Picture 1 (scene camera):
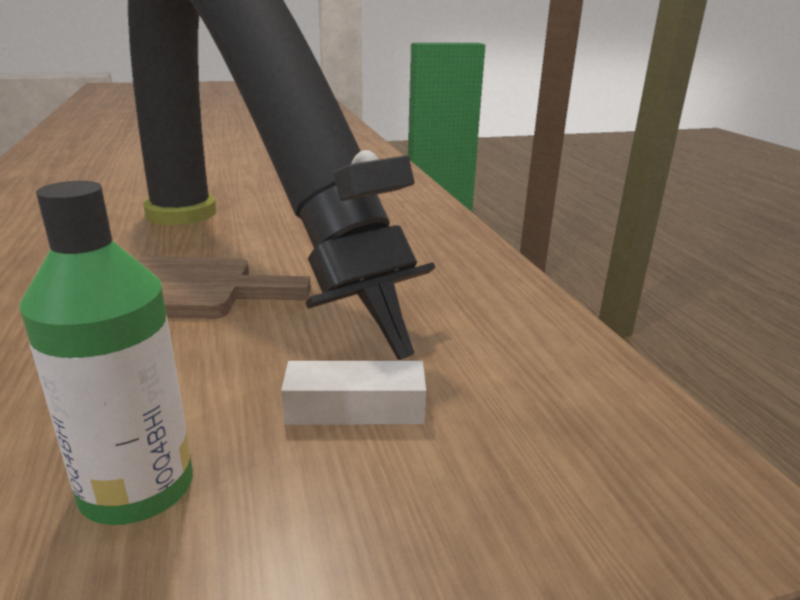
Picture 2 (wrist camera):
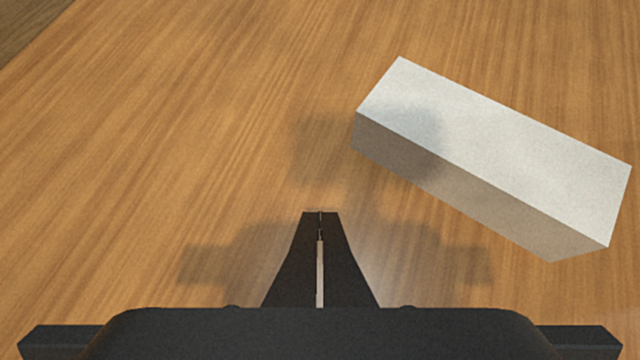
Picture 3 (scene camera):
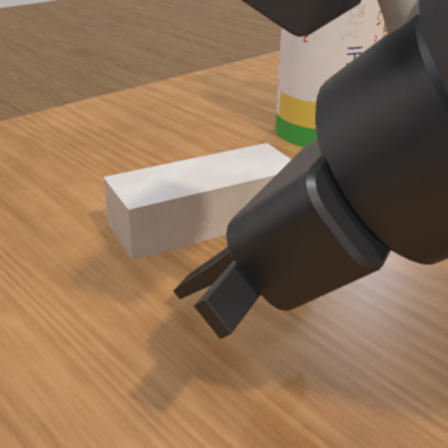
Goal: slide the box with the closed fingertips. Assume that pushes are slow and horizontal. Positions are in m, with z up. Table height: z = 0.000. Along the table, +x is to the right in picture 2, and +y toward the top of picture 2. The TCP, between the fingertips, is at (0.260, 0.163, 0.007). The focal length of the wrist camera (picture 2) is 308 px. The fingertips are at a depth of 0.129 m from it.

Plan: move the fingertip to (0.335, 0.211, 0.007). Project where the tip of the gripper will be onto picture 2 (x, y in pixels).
(474, 120)

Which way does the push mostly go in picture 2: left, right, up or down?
right

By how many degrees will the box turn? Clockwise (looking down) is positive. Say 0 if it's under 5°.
44

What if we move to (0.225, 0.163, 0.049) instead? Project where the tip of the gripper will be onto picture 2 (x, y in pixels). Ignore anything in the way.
(200, 170)

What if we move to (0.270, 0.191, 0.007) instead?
(342, 157)

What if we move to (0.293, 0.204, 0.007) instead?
(390, 132)

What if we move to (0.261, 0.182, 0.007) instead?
(321, 174)

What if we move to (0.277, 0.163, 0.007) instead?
(361, 216)

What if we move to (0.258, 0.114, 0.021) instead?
(313, 351)
